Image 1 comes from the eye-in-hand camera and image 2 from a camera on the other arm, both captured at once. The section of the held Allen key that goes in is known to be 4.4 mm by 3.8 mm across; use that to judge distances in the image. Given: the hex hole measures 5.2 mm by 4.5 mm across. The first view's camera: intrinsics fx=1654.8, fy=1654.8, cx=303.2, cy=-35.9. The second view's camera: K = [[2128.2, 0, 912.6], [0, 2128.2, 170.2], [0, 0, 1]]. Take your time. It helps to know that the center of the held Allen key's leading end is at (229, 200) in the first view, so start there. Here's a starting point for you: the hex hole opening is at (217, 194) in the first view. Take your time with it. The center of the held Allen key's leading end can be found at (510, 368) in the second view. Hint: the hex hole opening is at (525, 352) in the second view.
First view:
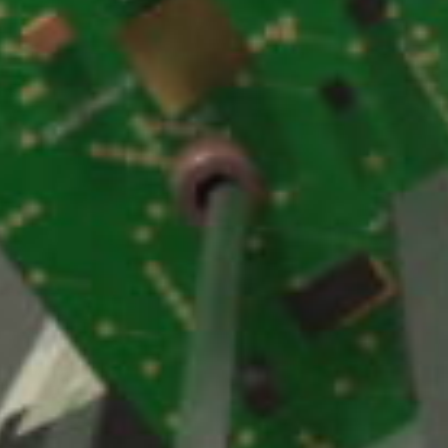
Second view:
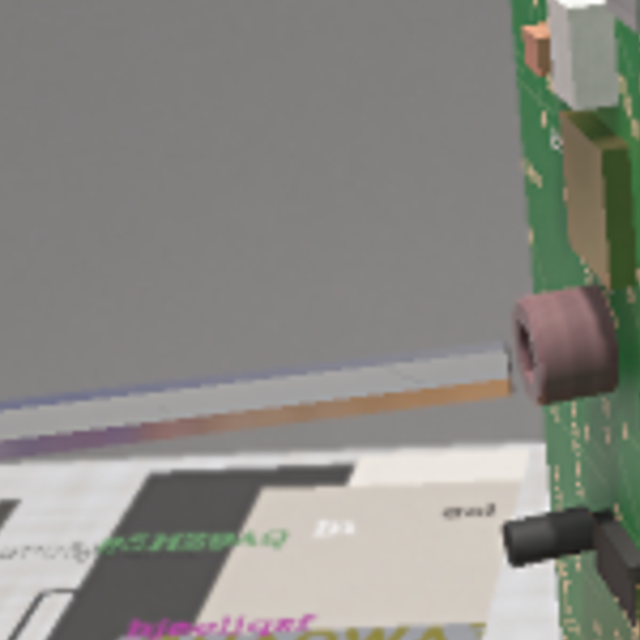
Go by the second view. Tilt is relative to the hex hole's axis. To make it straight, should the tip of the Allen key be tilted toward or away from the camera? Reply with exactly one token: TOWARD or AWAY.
AWAY

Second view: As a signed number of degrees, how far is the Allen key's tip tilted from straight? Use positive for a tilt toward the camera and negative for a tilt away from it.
+9°

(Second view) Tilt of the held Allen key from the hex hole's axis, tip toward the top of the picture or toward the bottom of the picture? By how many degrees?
Down, 4°

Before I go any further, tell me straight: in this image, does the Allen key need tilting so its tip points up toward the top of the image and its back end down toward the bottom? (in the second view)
Yes

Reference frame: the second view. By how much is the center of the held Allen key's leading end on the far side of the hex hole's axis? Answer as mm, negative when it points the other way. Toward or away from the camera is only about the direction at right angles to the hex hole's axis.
0

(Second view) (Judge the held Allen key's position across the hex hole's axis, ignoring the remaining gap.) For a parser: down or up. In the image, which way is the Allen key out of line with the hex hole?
down

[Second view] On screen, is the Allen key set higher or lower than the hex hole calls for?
lower
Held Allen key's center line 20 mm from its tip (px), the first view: (220, 290)
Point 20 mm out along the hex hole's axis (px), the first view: (238, 261)
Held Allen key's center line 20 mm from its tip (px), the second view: (246, 400)
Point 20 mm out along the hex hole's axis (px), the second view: (266, 400)
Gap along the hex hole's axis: 1 mm
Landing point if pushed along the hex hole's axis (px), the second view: (529, 364)
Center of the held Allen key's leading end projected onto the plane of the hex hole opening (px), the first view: (228, 195)

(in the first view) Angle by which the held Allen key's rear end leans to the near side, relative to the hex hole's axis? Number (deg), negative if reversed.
-3
